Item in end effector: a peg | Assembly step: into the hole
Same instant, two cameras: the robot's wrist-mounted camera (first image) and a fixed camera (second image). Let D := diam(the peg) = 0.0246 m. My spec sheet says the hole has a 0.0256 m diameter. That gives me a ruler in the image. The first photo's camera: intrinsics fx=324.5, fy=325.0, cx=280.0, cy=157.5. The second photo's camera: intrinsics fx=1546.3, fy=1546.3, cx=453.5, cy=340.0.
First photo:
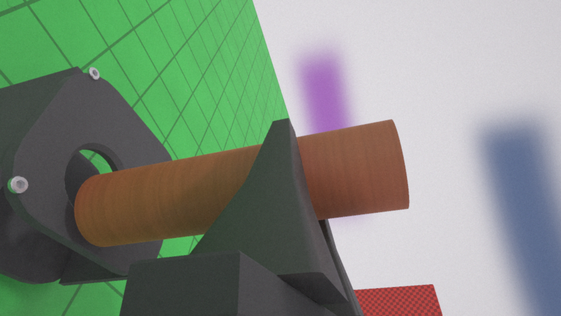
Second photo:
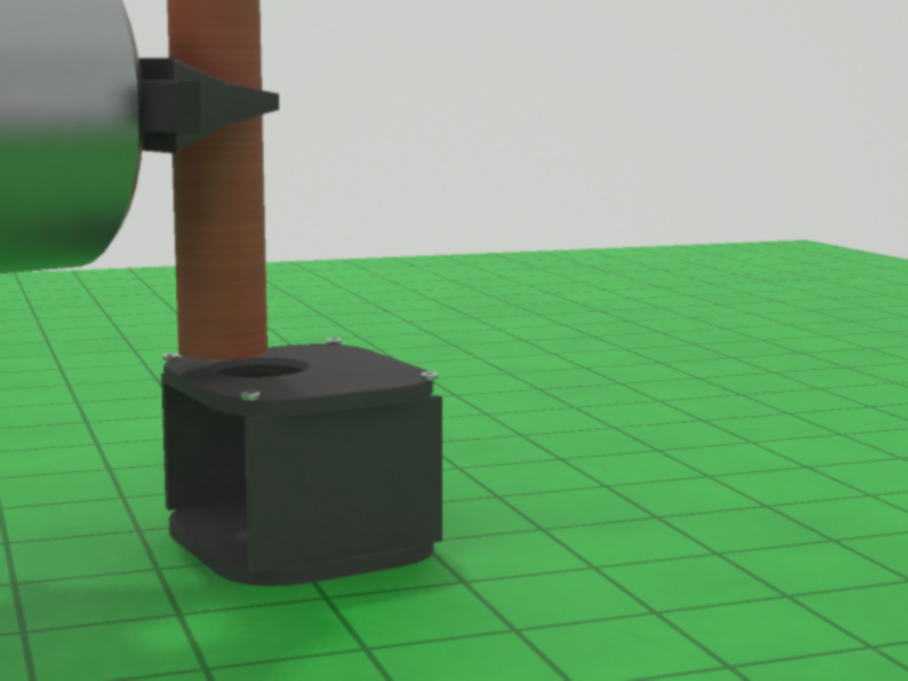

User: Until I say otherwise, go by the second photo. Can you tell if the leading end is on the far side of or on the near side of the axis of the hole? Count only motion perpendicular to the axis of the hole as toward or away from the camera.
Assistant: near side
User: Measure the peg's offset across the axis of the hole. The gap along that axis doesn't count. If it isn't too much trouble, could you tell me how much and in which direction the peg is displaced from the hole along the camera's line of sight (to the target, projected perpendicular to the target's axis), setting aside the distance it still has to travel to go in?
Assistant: 6 mm toward the camera
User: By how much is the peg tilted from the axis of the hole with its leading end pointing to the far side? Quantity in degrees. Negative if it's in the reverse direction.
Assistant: 0.0
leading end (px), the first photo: (105, 209)
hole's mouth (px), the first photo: (99, 182)
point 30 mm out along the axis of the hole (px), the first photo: (172, 168)
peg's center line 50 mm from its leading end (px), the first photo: (241, 188)
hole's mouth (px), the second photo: (258, 367)
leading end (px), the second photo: (223, 351)
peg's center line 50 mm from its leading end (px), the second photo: (218, 169)
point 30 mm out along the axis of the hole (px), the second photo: (256, 260)
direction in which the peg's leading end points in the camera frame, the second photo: [0.00, 0.98, 0.17]
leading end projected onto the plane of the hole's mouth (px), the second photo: (223, 372)
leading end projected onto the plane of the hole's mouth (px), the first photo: (91, 211)
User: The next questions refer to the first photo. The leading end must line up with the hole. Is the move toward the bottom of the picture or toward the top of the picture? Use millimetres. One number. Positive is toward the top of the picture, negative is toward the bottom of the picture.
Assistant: 10
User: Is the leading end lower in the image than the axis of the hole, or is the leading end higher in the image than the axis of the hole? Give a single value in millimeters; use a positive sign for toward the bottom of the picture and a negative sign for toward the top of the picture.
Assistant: 10
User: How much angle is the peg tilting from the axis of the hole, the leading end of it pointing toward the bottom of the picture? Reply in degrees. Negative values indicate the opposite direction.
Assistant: 0.0
